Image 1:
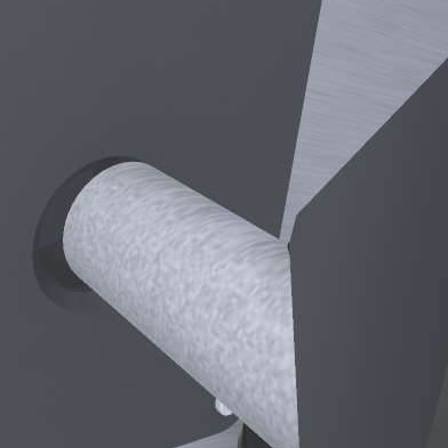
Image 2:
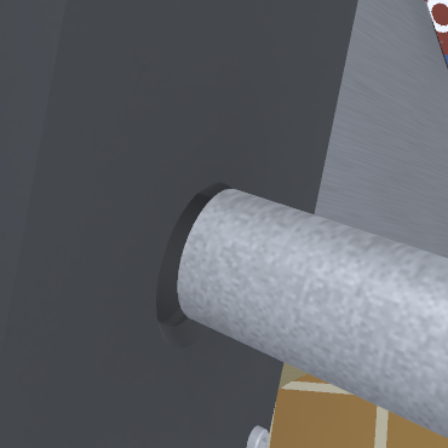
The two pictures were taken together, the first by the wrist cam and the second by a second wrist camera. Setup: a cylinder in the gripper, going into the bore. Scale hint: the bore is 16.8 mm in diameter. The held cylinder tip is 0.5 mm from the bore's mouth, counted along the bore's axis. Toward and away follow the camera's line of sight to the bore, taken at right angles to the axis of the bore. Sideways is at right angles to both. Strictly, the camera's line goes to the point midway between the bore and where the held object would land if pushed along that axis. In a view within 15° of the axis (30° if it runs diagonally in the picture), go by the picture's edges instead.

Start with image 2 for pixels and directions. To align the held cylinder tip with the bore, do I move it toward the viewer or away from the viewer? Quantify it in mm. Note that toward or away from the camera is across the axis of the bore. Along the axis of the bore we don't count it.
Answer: Toward, 1.4 mm
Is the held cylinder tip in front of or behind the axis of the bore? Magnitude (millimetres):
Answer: Behind, 1.4 mm
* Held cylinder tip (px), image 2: (214, 254)
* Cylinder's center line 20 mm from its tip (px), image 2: (404, 328)
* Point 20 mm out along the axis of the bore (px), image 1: (204, 299)
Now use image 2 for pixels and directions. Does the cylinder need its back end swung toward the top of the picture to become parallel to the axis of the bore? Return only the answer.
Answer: Yes
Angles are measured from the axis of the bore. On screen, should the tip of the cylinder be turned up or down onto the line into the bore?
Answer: down
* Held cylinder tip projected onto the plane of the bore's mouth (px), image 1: (118, 222)
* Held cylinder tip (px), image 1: (120, 223)
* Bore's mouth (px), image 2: (201, 265)
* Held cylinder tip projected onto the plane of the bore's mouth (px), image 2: (211, 252)
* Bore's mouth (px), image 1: (105, 233)
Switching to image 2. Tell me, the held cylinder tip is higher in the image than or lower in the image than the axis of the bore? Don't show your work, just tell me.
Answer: Higher
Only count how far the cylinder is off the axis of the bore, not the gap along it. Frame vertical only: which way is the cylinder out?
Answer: Toward the top
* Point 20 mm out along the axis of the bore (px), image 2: (393, 335)
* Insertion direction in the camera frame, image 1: [-0.63, -0.15, 0.76]
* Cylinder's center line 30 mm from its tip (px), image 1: (282, 339)
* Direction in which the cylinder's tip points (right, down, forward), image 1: [-0.61, -0.18, 0.77]
